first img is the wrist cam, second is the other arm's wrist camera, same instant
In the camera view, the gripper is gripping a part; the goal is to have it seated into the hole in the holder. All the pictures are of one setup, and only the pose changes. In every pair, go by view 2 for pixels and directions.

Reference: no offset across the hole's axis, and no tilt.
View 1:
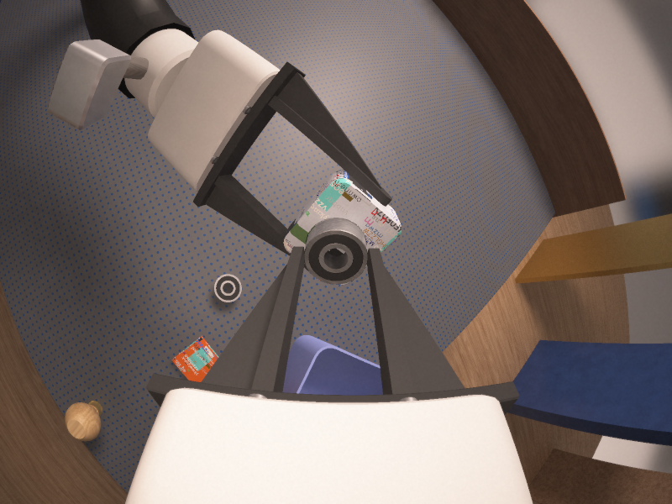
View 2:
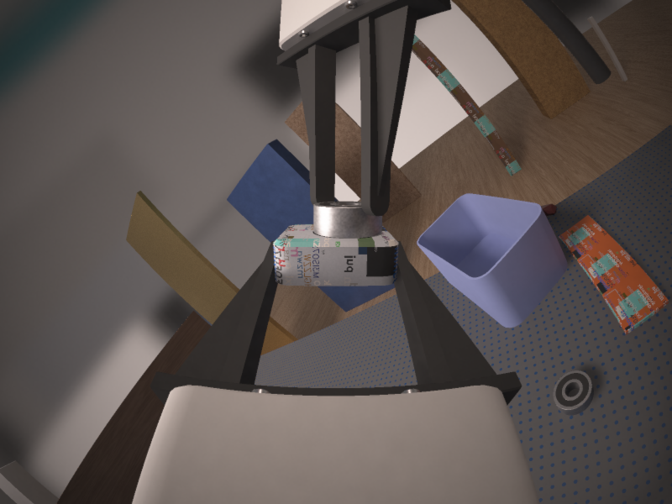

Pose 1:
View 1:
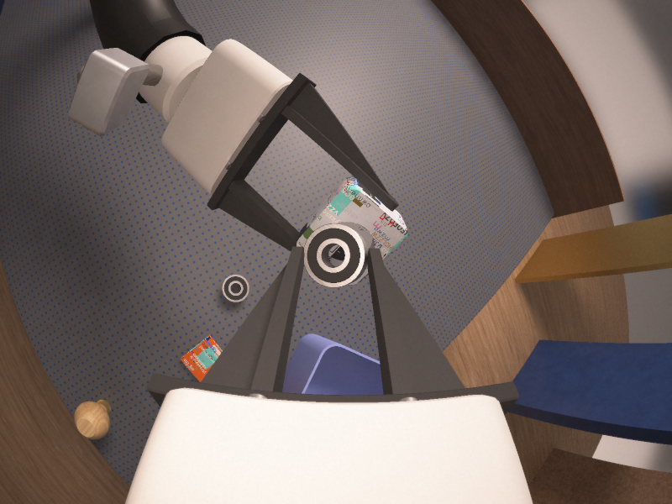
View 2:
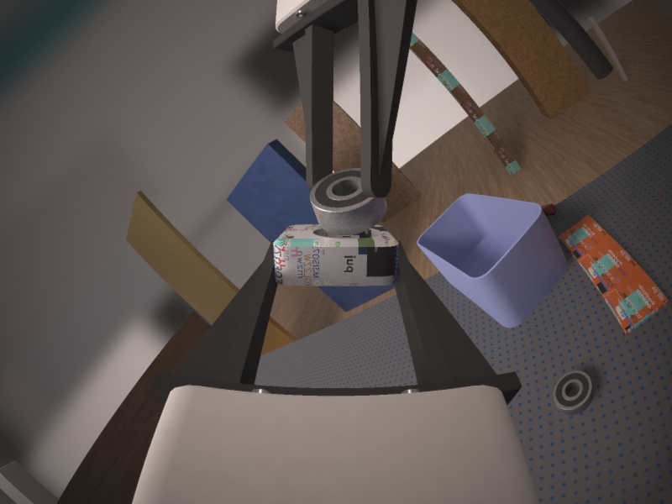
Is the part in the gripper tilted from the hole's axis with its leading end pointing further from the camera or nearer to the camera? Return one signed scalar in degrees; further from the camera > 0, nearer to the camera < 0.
32

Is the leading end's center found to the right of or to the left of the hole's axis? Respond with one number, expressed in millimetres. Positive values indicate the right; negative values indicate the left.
1.7

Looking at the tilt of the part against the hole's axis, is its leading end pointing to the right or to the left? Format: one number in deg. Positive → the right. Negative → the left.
12

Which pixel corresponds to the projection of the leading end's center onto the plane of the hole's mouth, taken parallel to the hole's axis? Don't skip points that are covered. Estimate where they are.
[351, 232]

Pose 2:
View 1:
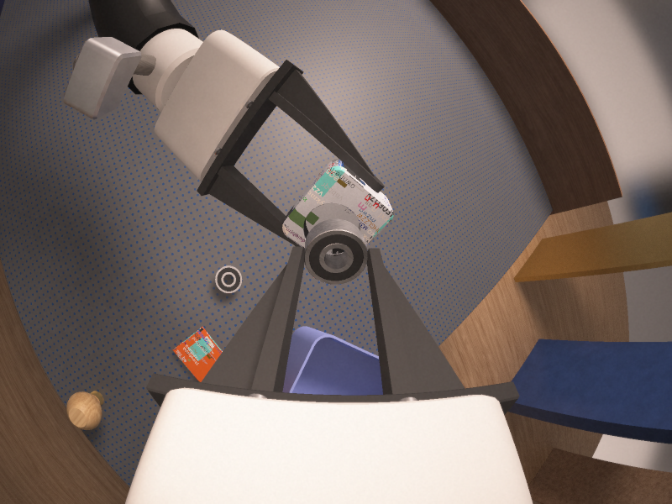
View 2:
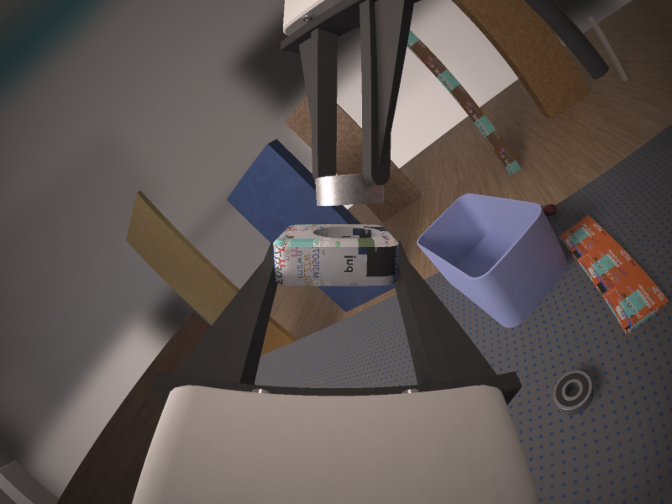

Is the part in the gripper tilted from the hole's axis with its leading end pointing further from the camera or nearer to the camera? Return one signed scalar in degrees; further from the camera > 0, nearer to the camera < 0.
-4

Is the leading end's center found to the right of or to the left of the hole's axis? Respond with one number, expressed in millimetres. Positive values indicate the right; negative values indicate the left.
1.0

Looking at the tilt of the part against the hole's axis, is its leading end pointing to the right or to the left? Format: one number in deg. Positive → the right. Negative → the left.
3

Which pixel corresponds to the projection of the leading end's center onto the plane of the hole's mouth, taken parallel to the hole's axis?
[350, 230]

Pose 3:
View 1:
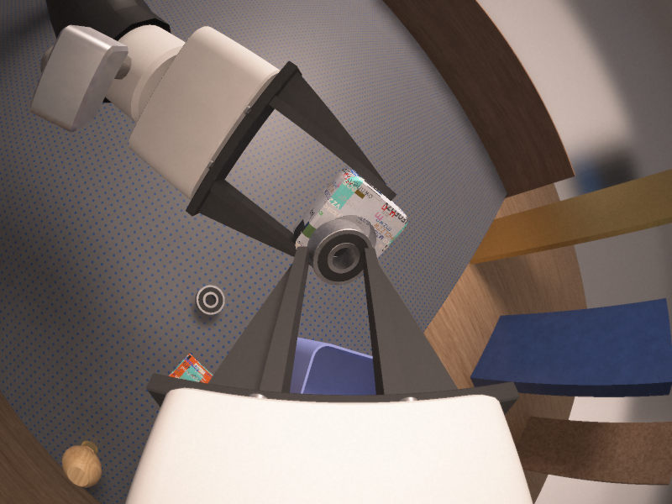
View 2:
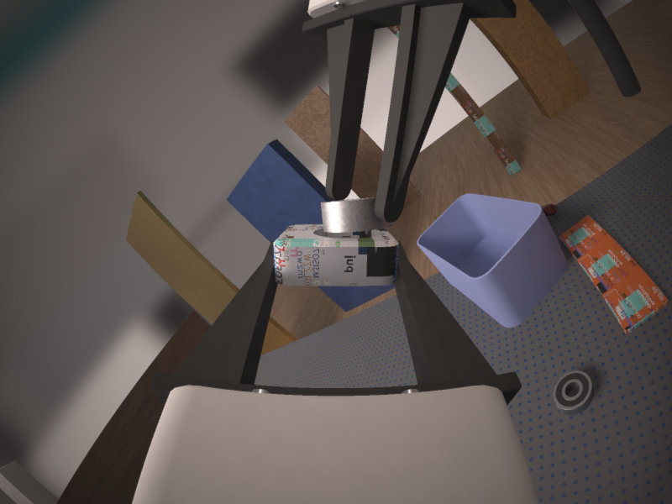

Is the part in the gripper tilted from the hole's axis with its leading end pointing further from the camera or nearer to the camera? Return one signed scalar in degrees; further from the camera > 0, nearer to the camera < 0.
-4

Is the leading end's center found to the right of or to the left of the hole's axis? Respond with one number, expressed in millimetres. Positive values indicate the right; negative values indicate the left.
4.8

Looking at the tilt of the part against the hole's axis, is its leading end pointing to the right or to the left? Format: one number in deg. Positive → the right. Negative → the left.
6

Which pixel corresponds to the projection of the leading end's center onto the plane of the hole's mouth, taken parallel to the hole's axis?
[358, 233]

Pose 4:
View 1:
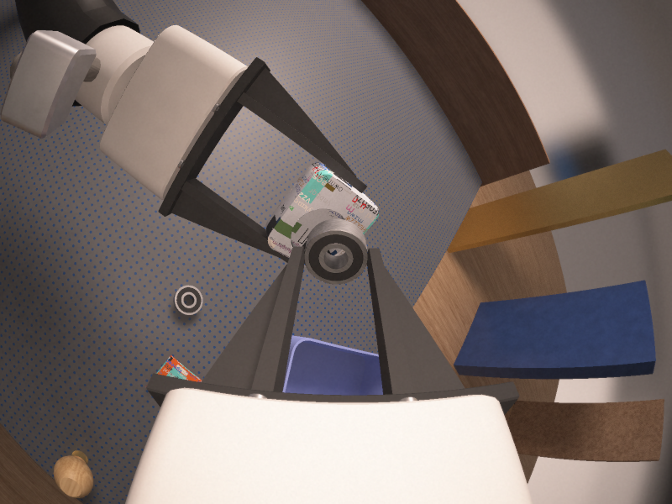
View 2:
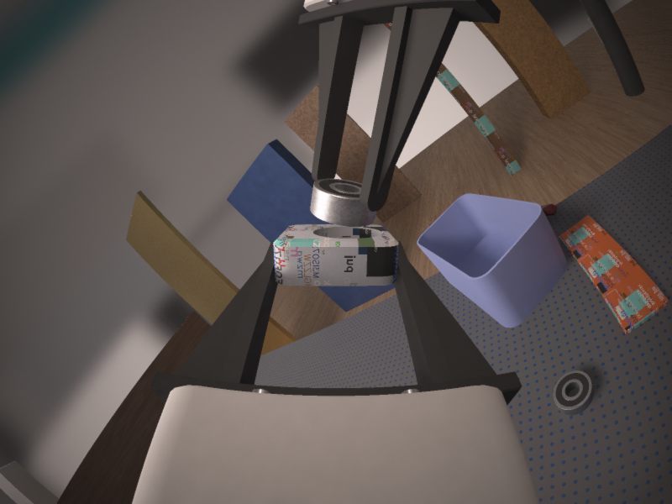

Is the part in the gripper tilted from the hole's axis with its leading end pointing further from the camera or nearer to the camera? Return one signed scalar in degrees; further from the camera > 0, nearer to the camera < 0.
14

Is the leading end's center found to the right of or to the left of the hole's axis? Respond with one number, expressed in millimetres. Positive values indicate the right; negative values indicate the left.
-2.4

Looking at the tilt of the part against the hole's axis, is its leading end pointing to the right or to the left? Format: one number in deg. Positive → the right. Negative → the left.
-10

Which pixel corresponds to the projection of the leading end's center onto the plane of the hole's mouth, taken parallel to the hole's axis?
[342, 228]
